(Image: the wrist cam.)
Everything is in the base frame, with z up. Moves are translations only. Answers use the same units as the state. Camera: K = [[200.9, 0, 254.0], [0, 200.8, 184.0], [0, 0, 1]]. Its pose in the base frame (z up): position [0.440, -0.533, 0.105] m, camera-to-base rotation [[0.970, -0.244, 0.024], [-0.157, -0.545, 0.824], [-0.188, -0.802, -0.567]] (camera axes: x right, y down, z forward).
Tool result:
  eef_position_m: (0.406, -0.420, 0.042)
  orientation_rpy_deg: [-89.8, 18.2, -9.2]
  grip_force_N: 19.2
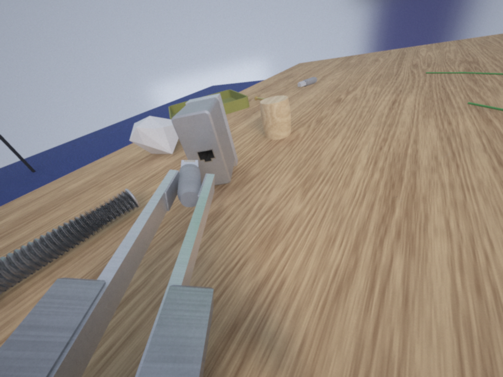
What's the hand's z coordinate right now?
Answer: 0.042
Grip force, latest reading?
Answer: 19.2 N
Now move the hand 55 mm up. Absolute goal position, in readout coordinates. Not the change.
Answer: (0.406, -0.420, 0.097)
